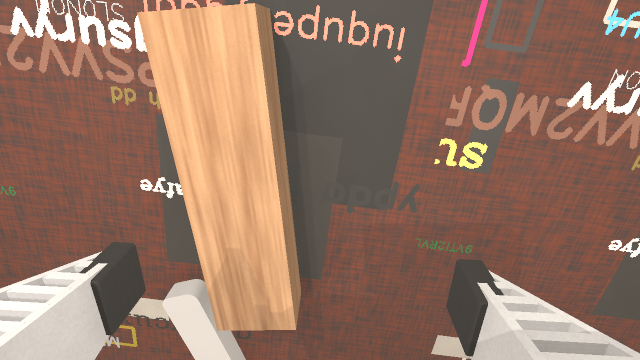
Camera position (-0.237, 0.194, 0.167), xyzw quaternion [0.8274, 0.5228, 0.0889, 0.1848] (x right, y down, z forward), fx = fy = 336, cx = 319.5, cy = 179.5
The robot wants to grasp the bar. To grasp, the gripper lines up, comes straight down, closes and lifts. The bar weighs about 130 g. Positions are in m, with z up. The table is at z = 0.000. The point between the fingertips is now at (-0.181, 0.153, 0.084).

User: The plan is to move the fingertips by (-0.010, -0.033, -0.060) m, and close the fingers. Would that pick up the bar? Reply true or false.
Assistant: true

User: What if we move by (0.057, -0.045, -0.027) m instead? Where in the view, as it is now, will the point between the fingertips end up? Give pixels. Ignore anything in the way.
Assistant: (272, 359)

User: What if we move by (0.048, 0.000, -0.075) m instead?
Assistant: (349, 249)
